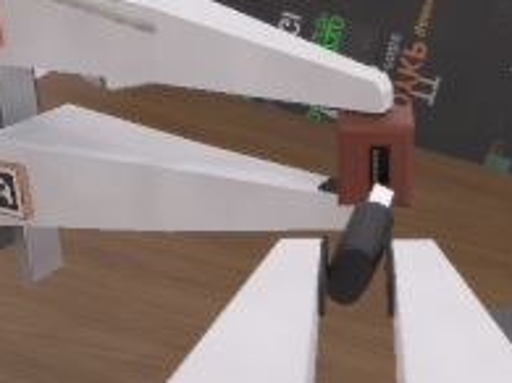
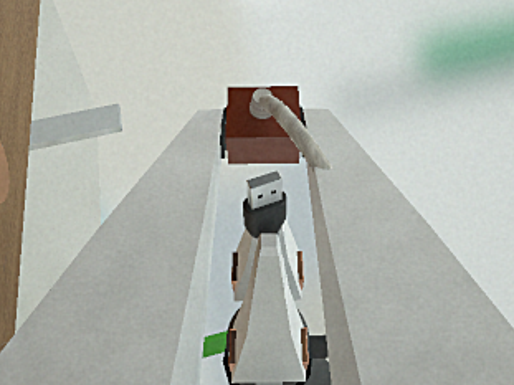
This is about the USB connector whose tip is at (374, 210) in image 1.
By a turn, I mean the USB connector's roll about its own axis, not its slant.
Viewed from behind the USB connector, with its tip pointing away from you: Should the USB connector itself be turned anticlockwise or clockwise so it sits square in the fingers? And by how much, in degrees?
21 deg anticlockwise

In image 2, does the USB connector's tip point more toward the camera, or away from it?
toward

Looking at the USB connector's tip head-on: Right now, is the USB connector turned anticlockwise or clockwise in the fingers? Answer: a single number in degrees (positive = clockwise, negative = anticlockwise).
-21

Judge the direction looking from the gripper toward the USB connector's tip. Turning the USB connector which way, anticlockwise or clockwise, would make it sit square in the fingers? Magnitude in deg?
21 deg anticlockwise
